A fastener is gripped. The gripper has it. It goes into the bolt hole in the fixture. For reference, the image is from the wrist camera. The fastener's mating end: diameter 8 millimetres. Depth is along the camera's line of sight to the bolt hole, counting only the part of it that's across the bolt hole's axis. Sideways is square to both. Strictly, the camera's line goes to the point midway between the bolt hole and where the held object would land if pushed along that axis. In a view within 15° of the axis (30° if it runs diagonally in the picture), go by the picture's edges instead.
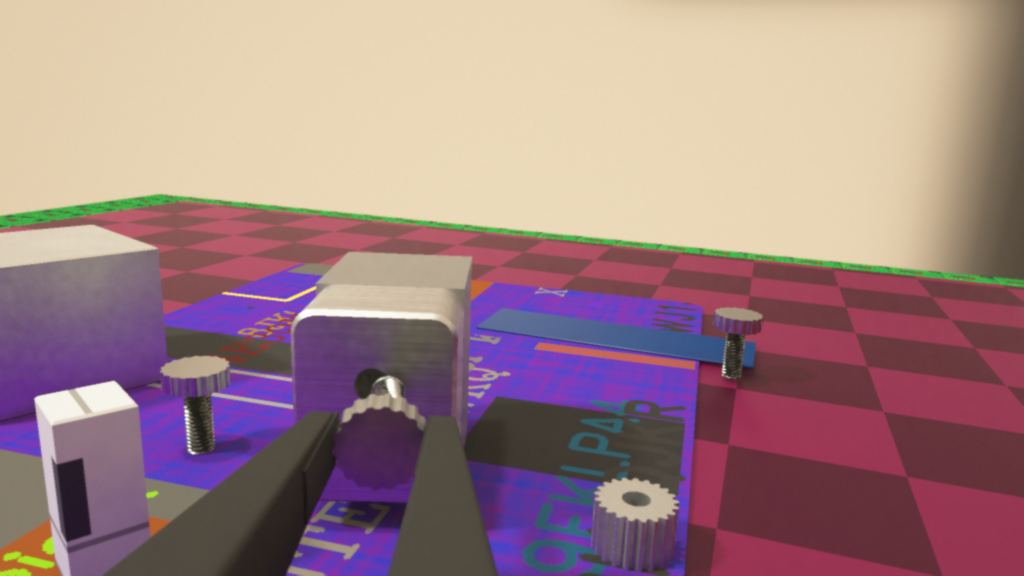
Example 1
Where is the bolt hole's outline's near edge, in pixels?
[379, 370]
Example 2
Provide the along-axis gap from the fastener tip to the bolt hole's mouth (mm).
3.0 mm
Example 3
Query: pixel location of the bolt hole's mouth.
[372, 385]
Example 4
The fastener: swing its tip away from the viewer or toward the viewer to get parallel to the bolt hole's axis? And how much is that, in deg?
away, 1°
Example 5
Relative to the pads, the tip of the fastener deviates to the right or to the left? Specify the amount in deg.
left, 6°
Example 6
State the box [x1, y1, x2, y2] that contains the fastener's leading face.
[372, 376, 404, 405]
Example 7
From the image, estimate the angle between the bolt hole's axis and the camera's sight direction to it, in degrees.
24°
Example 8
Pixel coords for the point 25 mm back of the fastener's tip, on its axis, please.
[381, 444]
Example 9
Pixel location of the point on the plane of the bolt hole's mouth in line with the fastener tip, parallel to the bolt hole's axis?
[390, 386]
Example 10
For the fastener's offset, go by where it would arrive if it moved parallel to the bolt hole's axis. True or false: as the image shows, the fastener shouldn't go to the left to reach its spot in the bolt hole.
False
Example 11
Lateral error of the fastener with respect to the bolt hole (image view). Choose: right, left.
Right
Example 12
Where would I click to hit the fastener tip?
[388, 390]
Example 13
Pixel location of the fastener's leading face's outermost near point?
[394, 377]
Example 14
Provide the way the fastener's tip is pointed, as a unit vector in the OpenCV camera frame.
[-0.10, -0.31, 0.95]
